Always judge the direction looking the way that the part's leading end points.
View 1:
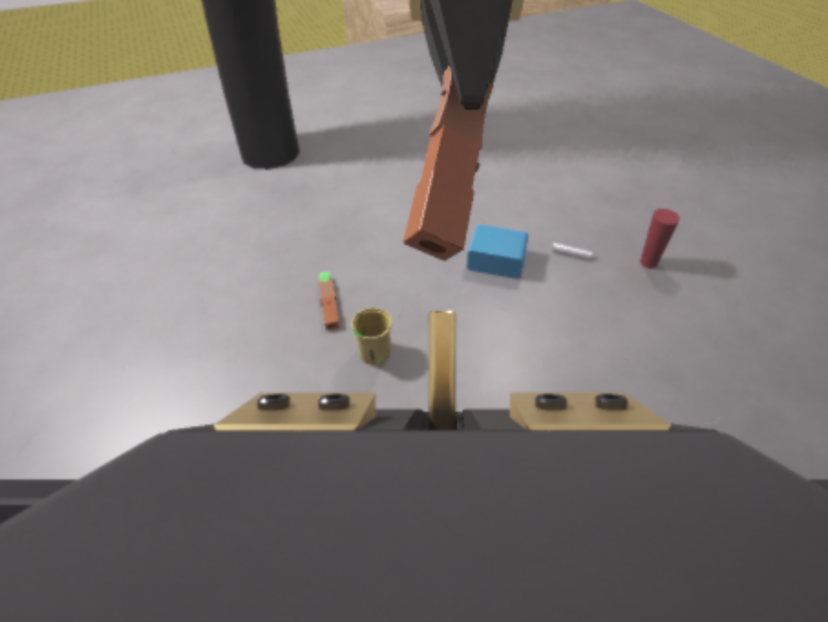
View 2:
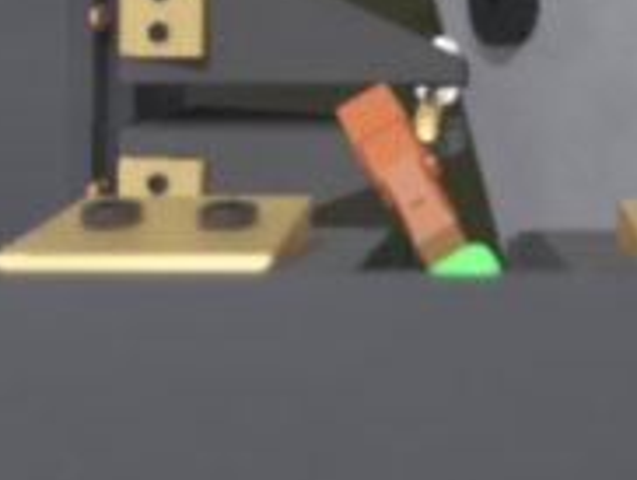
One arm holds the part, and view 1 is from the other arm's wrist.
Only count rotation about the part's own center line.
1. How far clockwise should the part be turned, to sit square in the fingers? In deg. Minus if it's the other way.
27
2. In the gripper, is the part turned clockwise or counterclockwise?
counterclockwise
